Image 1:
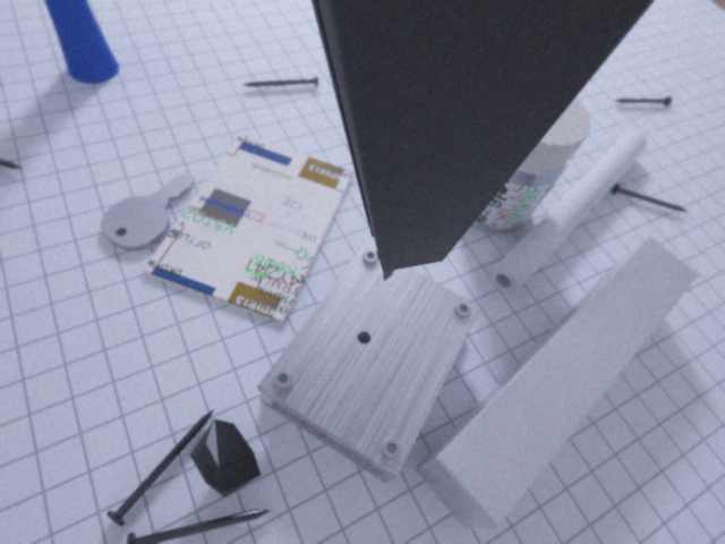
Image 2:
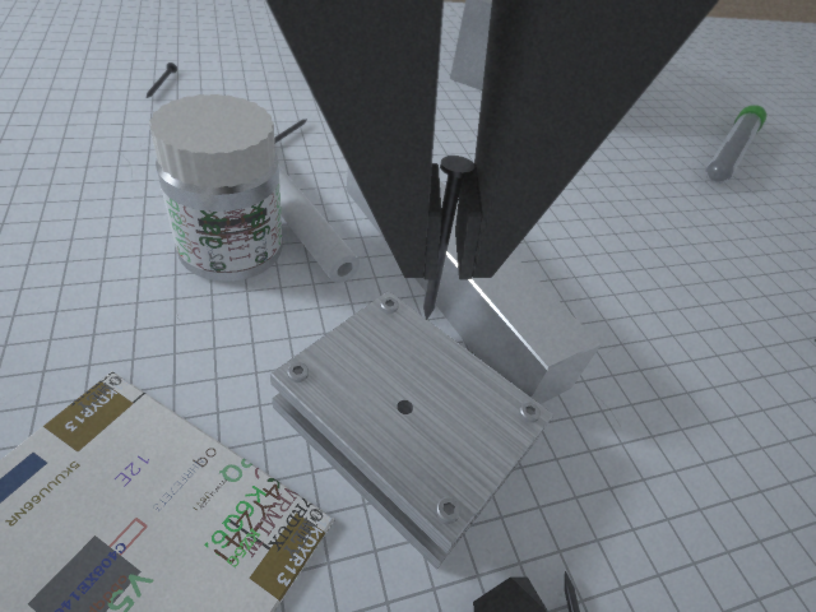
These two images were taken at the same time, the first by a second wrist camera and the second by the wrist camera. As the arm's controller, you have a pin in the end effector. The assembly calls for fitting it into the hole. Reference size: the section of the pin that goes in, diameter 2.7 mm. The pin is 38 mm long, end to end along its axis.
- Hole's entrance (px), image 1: (364,337)
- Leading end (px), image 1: (384,280)
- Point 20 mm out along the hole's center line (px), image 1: (374,311)
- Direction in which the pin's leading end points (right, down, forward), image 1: [-0.21, 0.53, 0.83]
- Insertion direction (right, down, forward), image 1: [-0.15, 0.50, 0.85]
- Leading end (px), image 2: (426,319)
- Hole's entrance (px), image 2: (405,407)
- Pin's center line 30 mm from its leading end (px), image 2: (449,205)
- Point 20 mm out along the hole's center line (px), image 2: (416,365)
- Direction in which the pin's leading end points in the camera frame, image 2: [-0.11, 0.73, 0.67]
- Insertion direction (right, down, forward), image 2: [-0.14, 0.68, 0.72]
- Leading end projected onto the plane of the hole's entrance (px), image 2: (403,407)
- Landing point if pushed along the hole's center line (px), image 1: (363,336)
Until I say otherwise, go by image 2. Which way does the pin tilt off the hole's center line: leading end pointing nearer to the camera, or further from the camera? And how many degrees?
Nearer, 3°
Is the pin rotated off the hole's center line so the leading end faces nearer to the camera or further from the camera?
Nearer
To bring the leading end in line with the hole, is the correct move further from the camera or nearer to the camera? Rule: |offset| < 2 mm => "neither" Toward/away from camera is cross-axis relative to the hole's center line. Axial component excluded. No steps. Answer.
neither
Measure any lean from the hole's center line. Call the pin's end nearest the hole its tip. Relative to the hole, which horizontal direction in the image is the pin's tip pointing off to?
Right
